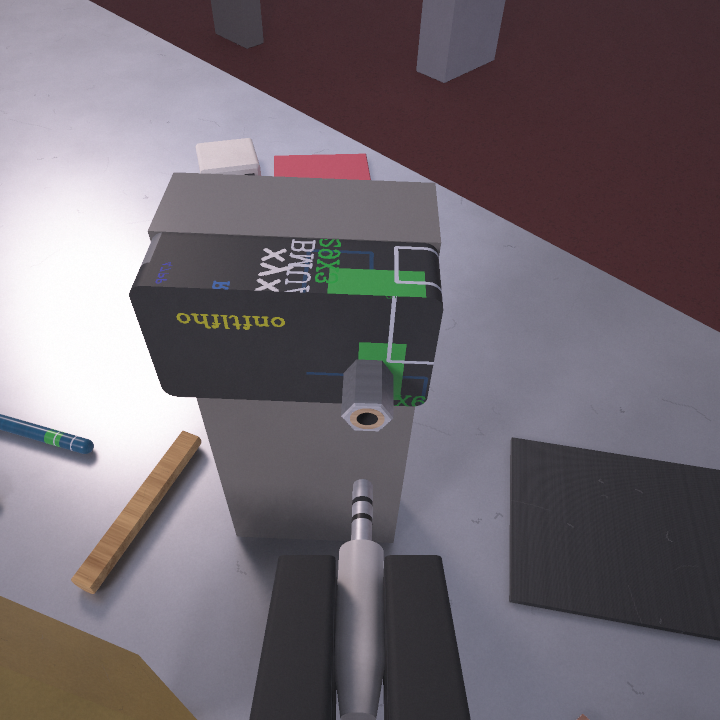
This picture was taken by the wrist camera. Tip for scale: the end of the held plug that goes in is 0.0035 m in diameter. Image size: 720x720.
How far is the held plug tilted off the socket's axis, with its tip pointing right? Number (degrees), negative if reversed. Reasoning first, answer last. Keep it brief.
Tip at x=362, y=483
30 mm back along its center line: x=359, y=652
If it were straight, that would be at x=357, y=663
The difference has a component of 2.1 px right
At about 6.9 px/mm, that's 2.1 / 6.9 = 0.3 mm
Its tail end leans asin(0.3 / 30) = 1° that way, so its tip points left
=> -1
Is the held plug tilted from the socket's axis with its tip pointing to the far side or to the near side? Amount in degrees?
8° to the far side
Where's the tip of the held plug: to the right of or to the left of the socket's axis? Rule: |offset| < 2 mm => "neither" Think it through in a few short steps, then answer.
Tip at x=362, y=483, socket at x=367, y=418
Gap along the axis ≈ 14.4 mm
Pushed straight in, it lands at x=364, y=418
Its miss has a component of 2.5 px left
Scale that way ≈ 5.07 px/mm
Offset = 2.5 / 5.07 = 0.5 mm
=> neither
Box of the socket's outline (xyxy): [356, 412, 378, 425]
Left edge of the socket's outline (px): x=356, y=418
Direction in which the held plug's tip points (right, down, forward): [0.02, -0.64, 0.77]
